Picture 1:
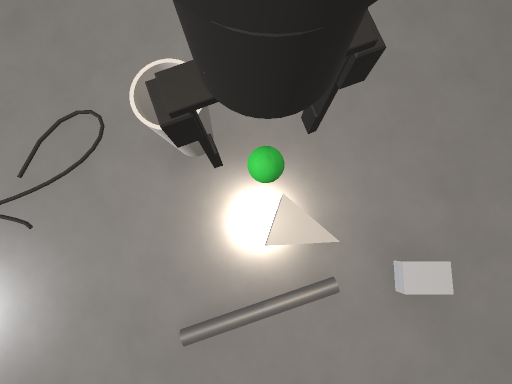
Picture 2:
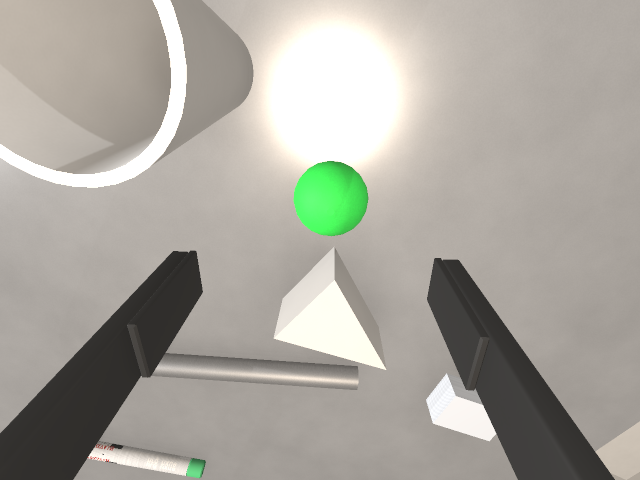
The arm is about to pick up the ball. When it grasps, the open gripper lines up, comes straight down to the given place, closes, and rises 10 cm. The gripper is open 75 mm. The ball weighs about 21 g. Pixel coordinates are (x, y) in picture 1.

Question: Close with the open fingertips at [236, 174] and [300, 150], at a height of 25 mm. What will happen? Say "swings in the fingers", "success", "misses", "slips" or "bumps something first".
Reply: success
